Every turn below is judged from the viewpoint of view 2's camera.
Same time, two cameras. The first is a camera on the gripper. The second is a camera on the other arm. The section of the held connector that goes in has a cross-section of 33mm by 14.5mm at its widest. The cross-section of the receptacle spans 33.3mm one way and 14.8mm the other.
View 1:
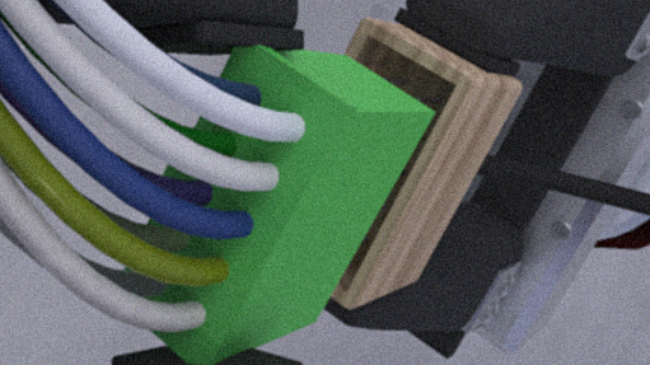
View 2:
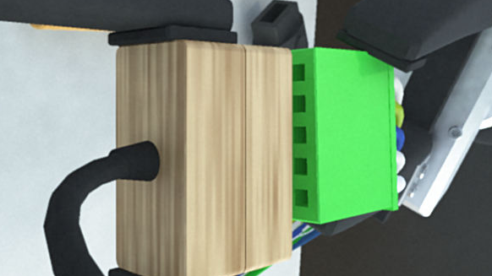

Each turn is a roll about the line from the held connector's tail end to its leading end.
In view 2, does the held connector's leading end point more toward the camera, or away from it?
Toward
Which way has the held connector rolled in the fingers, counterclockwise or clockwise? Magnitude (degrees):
30.7° counterclockwise
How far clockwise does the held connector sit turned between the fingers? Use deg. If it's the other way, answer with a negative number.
-30.7
